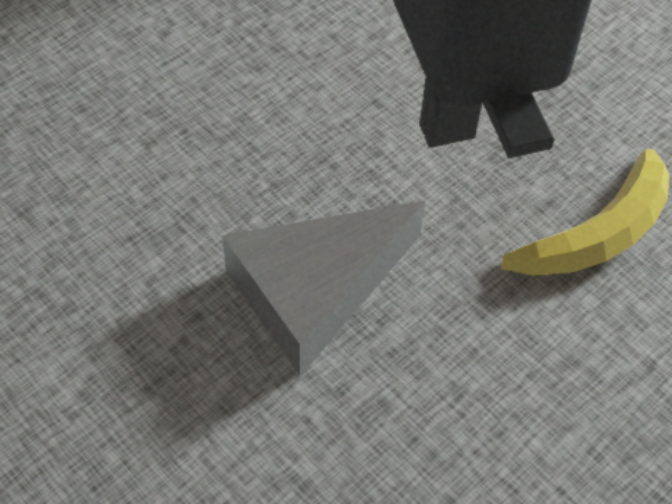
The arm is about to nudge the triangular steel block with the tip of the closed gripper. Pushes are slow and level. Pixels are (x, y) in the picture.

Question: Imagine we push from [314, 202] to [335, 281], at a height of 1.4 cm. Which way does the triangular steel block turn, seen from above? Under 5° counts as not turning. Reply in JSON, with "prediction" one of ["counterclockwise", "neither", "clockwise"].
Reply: {"prediction": "clockwise"}

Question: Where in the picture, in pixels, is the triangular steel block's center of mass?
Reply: [316, 275]

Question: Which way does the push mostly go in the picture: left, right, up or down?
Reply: down
